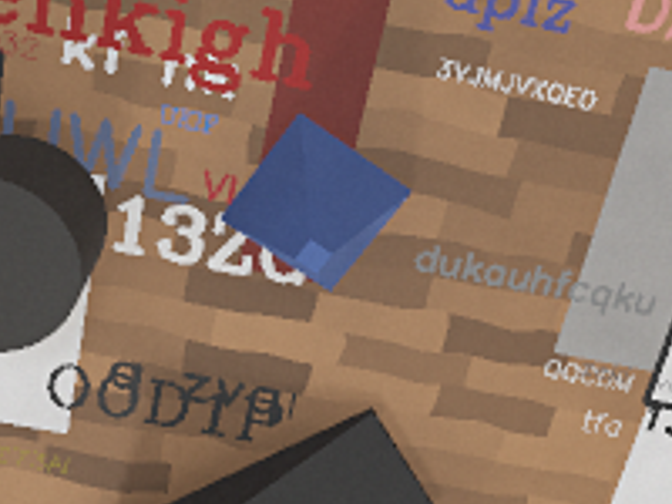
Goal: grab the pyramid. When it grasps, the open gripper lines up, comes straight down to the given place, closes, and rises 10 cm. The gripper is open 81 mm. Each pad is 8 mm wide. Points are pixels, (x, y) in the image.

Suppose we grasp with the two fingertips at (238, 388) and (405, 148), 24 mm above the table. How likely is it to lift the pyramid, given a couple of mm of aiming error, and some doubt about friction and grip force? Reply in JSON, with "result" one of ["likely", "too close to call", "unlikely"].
{"result": "too close to call"}
